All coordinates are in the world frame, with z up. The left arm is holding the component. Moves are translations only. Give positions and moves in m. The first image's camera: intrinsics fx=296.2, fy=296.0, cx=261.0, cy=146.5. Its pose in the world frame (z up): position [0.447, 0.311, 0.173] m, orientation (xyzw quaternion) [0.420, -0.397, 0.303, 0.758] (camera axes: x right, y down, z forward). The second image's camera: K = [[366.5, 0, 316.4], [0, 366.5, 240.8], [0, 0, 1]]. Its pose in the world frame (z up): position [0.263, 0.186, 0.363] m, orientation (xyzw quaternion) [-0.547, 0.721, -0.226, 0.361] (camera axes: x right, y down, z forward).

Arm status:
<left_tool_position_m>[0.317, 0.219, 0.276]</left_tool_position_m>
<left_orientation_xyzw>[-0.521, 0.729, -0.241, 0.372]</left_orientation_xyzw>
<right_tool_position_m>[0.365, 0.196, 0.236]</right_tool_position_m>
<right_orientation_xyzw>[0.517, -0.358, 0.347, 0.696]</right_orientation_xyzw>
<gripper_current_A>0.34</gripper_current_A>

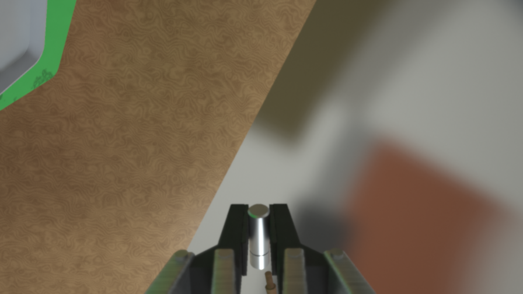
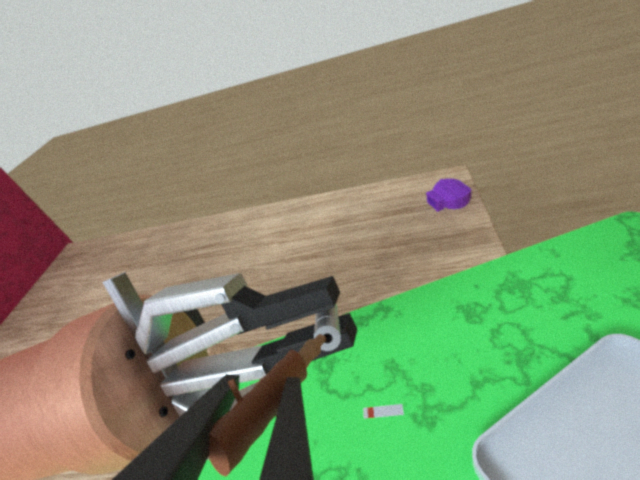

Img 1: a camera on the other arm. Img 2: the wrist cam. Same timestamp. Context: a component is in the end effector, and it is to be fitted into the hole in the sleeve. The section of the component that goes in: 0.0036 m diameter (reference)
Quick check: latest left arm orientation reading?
[-0.521, 0.729, -0.241, 0.372]
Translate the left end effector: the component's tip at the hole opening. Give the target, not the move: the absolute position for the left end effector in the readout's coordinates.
[0.322, 0.218, 0.268]
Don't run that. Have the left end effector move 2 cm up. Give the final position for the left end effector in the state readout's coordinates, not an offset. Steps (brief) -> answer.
Now at [0.317, 0.219, 0.276]
Move by [0.000, 0.000, 0.020]
x: 0.317 + 0.000 = 0.317
y: 0.219 + 0.000 = 0.219
z: 0.276 + 0.020 = 0.296
Answer: [0.317, 0.219, 0.296]
